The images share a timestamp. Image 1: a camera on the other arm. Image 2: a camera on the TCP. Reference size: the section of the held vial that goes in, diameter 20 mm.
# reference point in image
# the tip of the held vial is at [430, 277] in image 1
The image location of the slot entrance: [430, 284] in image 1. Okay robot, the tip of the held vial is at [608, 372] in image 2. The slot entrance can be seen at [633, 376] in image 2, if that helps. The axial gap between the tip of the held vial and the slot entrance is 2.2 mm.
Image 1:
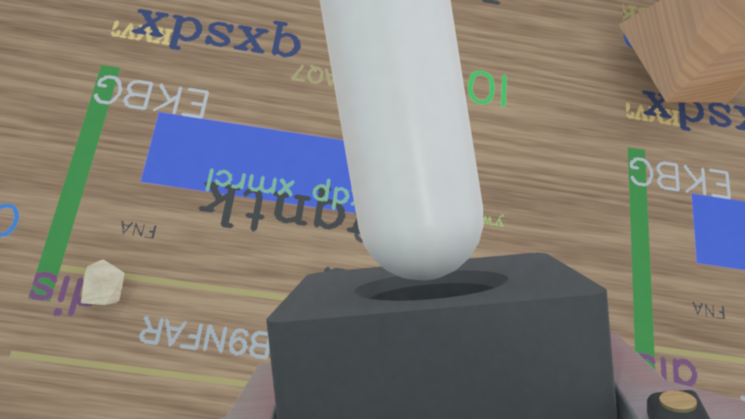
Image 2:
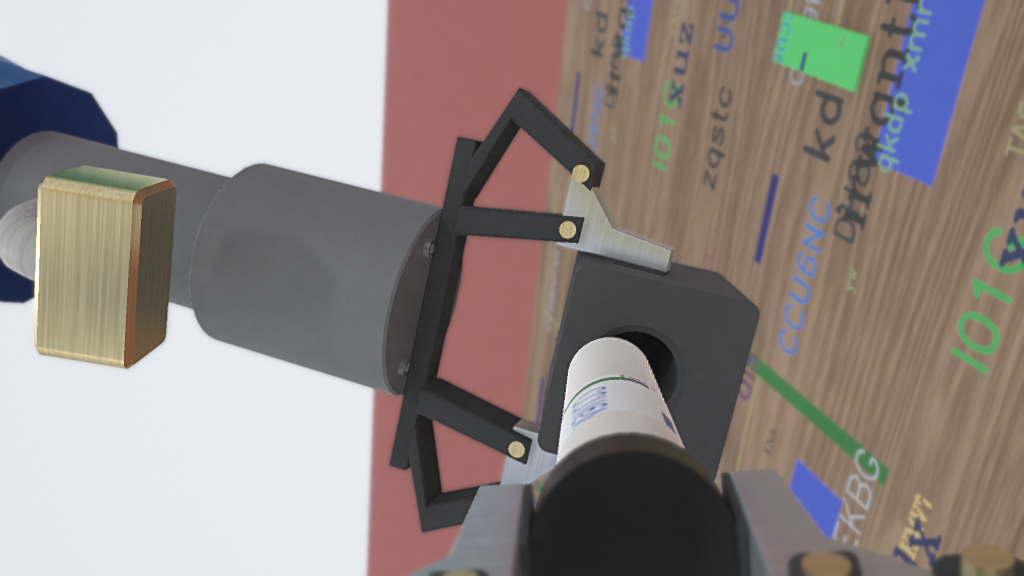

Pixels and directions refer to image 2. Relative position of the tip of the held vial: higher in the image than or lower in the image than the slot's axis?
higher

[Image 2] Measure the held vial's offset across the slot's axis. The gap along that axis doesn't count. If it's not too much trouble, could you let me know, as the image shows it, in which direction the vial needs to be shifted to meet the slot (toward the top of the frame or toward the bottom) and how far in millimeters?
Toward the bottom of the frame, 1.5 mm

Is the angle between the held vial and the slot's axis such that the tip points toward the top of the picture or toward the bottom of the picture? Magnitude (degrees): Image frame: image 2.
down, 4°

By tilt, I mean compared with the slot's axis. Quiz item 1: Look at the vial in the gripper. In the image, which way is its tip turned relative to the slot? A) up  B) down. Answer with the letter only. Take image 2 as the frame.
B

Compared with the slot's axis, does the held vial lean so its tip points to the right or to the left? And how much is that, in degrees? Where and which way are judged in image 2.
0°
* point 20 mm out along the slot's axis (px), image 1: [419, 167]
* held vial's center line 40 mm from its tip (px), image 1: [389, 28]
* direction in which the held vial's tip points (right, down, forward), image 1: [0.17, 0.98, 0.07]
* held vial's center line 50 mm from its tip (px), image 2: [614, 415]
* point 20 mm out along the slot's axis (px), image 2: [638, 397]
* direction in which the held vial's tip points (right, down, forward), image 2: [0.08, -0.08, 0.99]
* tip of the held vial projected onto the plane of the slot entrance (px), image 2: [608, 370]
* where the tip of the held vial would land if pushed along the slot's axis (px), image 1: [431, 291]
